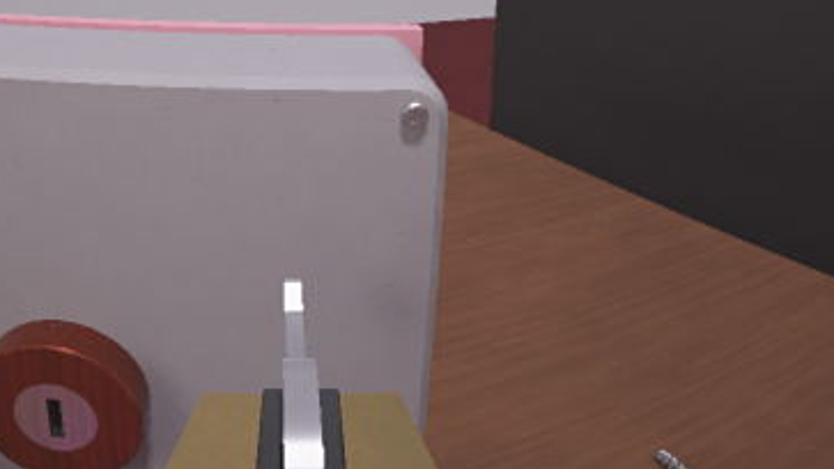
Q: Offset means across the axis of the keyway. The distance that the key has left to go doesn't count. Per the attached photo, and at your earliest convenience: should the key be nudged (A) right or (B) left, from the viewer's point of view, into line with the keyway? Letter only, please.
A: B
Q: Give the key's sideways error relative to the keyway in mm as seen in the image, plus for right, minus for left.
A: +29.8 mm
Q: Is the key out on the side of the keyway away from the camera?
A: No
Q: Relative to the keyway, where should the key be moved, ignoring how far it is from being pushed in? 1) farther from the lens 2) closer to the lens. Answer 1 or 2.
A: 1
